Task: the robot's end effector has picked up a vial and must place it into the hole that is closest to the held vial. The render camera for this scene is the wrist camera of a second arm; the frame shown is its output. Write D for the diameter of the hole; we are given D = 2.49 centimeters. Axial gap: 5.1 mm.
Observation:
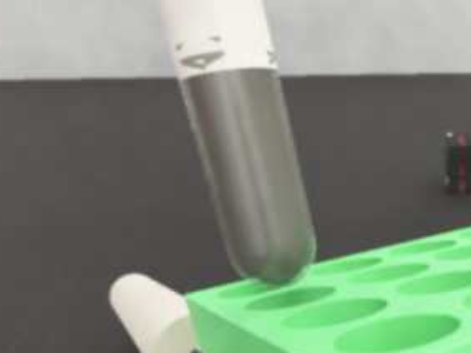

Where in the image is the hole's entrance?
(291, 298)
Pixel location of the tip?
(282, 286)
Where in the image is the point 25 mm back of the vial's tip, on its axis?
(256, 182)
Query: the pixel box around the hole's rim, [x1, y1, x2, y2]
[244, 286, 336, 311]
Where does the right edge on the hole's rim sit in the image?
(336, 288)
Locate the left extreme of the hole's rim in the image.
(244, 307)
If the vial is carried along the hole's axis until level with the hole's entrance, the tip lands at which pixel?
(287, 305)
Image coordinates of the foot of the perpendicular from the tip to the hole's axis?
(286, 279)
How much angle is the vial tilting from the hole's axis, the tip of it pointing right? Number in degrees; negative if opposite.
0
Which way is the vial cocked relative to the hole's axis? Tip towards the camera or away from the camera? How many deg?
0°
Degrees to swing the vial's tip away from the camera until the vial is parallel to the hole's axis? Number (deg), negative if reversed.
0
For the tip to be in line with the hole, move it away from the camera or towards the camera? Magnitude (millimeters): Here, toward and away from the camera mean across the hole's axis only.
Hard to tell from this view: somewhere between 4.0 mm away and 15.0 mm away. I'd look again from closer, or from another side.
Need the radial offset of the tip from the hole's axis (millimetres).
9.7
